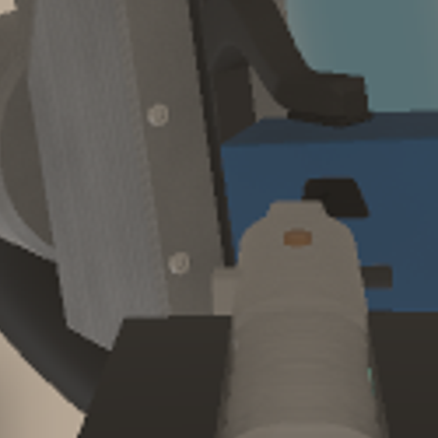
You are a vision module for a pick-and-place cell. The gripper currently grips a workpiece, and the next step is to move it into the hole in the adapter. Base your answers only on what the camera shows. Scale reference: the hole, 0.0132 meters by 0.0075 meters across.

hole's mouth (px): [332, 198]
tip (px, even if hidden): [297, 220]
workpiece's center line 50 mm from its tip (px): [299, 316]
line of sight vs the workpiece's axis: 15 degrees
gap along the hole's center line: 10.8 mm
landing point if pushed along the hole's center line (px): [316, 203]
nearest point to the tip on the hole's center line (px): [313, 216]
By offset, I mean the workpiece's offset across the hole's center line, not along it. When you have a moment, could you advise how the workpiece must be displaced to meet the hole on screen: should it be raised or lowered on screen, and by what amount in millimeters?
Raised, 1.2 mm
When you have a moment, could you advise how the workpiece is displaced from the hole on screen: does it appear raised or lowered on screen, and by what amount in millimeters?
Lowered, 1.2 mm
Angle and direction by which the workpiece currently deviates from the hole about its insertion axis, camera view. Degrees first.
6° clockwise
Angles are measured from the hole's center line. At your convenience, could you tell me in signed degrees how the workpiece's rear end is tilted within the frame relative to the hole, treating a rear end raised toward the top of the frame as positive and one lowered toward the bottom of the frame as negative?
+4°
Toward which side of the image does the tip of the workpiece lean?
Left
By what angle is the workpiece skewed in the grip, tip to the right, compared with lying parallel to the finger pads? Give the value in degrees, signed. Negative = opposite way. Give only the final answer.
0
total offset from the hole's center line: 3.3 mm
